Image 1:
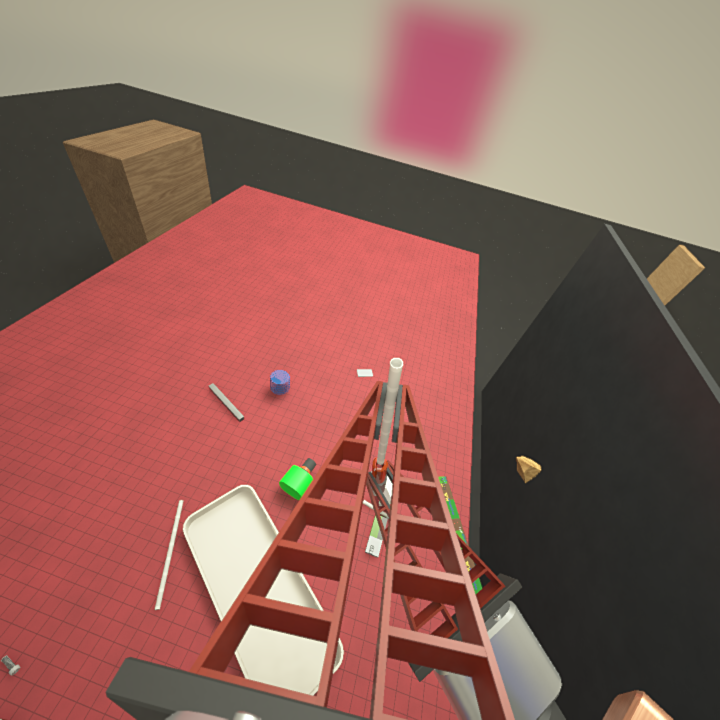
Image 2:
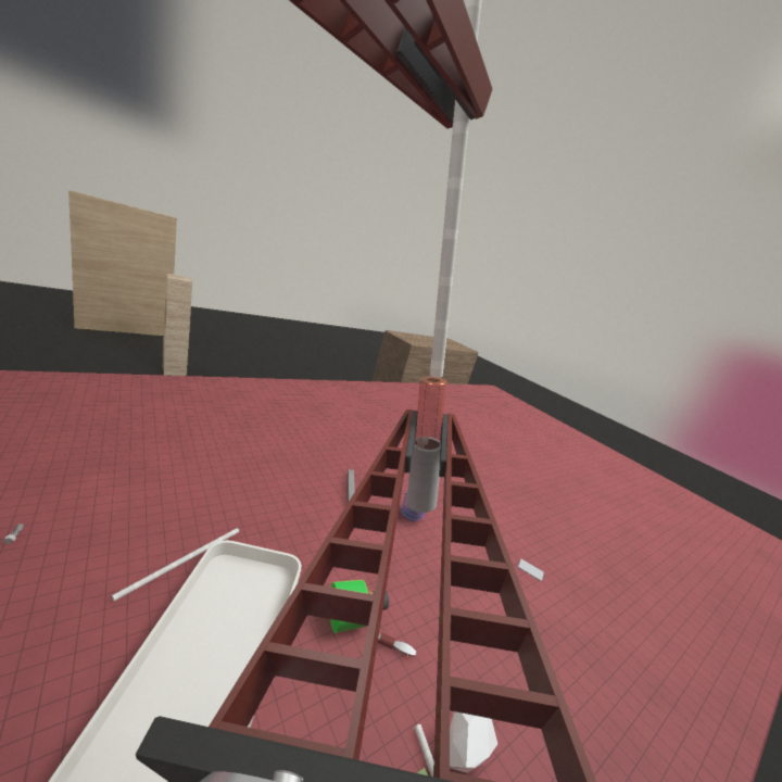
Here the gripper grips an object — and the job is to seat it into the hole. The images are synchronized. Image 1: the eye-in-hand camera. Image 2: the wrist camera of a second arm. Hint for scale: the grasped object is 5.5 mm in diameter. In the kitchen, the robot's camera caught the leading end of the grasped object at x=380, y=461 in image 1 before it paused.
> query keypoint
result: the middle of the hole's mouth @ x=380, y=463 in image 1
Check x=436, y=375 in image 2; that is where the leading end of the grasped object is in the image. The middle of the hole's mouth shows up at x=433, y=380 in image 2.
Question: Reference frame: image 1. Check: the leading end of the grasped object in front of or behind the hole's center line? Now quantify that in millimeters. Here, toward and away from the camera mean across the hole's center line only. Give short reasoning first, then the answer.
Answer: Image 1: tip at x=380, y=461, hole at x=380, y=463
Image 2: tip at x=436, y=375, hole at x=433, y=380
Let g be the gap along the axis, d the offset away from image 1's camera, and s the offset to the right in image 1
s ≈ 0.0 mm
In image 1 it looks 2.1 mm out along the axis: 0.33 g + 0.95 d = 2.1
In image 2 it looks 2.1 mm out along the axis: 0.96 g + 0.2 d - 0.18 s = 2.1
Solving: g = 1.9 mm, d = 1.6 mm
Answer: Behind, 1.6 mm
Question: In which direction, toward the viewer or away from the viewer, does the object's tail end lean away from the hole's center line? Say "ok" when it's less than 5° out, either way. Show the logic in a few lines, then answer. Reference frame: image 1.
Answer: If it were straight, the object would be seen about 19° from end-on
It's seen about 19° from end-on
Its tail end leans 19 - 19 = 0°
Answer: ok
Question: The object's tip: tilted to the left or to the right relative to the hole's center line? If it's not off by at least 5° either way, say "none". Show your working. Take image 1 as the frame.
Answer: Tip at x=380, y=461
50 mm back along its center line: x=384, y=434
If it were straight, that would be at x=384, y=433
The difference has a component of 0.6 px to the right
At about 1.61 px/mm, that's 0.6 / 1.61 = 0.4 mm
Its tail end leans asin(0.4 / 50) = 0° that way
Answer: none
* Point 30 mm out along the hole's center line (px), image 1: x=382, y=449
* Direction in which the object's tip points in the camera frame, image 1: [0.00, 0.59, 0.81]
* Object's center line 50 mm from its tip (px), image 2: x=448, y=254
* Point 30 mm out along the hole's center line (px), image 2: x=440, y=310
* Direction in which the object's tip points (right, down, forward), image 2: [-0.05, 0.94, 0.32]
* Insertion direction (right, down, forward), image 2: [-0.06, 0.95, 0.31]
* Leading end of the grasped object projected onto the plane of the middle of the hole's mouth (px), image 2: x=435, y=379
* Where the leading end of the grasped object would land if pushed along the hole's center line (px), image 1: x=380, y=461
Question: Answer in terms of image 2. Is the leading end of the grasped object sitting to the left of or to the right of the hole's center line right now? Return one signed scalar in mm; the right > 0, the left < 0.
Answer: +1.0
